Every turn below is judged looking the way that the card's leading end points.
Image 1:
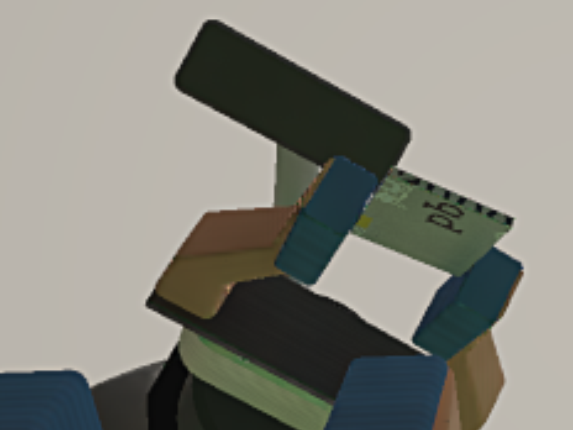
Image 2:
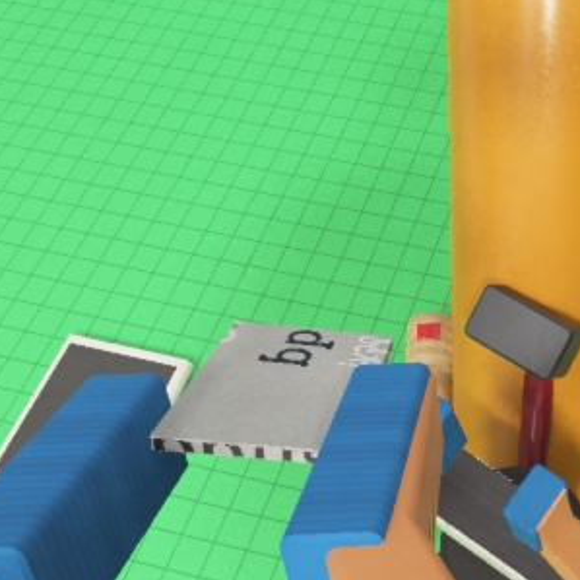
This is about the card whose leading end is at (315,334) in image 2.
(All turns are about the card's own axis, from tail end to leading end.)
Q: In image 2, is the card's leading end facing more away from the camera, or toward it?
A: away

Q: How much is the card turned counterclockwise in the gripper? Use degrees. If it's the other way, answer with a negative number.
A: -9
